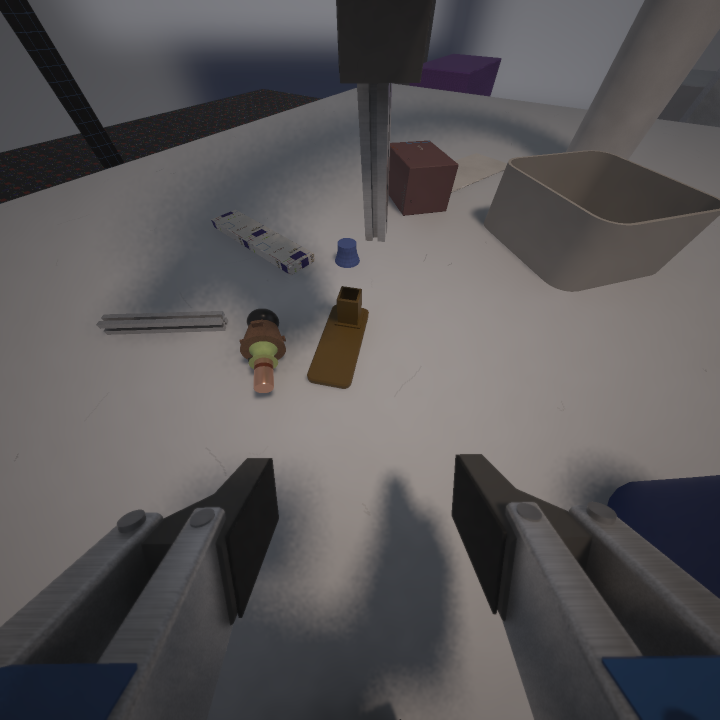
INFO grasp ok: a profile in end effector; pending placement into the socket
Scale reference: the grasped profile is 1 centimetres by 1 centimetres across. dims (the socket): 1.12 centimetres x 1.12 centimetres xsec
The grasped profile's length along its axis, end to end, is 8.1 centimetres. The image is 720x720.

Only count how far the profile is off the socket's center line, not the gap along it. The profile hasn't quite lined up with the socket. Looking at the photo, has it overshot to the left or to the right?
It has overshot to the right.
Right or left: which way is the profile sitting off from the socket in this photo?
right
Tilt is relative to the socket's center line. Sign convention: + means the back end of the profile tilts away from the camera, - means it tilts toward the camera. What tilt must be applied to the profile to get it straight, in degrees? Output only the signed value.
+11
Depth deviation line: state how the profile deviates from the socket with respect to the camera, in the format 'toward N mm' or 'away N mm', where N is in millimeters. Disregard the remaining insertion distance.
toward 2.7 mm
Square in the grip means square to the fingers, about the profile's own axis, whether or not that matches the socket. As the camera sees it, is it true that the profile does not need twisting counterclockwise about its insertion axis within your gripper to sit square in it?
No
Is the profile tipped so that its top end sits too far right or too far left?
left
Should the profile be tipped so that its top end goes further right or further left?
right
